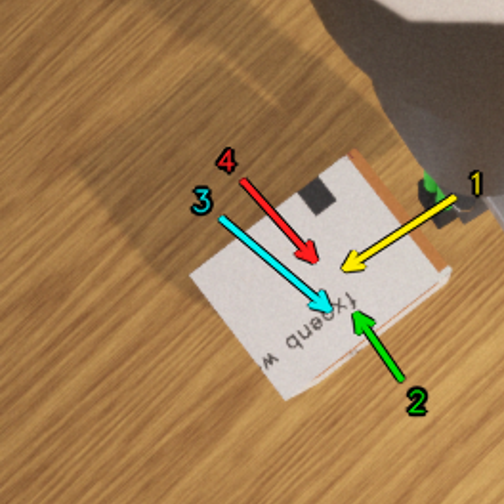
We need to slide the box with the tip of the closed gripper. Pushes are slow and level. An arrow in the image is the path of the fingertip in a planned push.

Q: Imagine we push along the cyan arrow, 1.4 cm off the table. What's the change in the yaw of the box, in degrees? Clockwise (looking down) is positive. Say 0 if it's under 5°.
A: -26
